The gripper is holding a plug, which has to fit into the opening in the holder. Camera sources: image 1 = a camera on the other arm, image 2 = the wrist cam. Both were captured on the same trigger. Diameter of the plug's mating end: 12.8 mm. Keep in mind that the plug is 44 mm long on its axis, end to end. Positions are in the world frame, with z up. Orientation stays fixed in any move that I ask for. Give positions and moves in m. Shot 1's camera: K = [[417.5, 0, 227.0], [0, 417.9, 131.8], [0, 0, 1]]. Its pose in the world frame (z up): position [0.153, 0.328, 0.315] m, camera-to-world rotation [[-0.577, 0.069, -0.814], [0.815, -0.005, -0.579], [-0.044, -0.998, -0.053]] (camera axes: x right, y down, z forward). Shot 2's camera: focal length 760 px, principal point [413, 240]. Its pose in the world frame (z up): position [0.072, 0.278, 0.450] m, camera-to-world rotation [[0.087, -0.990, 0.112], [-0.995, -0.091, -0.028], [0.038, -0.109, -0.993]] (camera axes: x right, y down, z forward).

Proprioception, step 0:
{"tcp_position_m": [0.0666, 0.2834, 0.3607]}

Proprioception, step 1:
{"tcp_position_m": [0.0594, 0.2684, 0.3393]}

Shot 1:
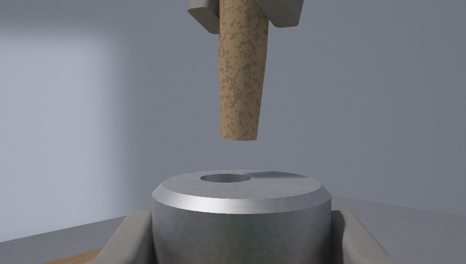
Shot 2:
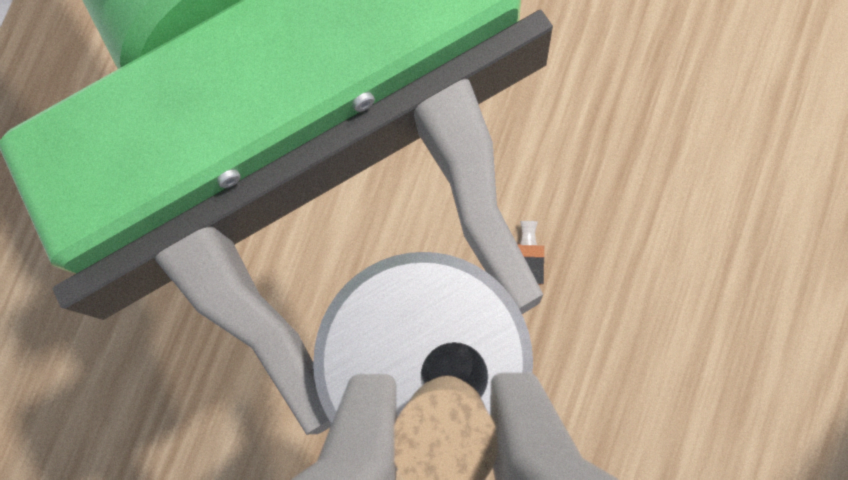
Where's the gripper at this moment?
[0.0594, 0.2684, 0.3393]

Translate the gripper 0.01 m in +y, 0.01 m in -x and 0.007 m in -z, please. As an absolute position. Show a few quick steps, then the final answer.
Now at [0.0594, 0.2684, 0.3393]
Move by [-0.0100, 0.0100, -0.0070]
x: 0.0594 - 0.0100 = 0.0494
y: 0.2684 + 0.0100 = 0.2784
z: 0.3393 - 0.0070 = 0.3323
Answer: [0.0494, 0.2784, 0.3323]
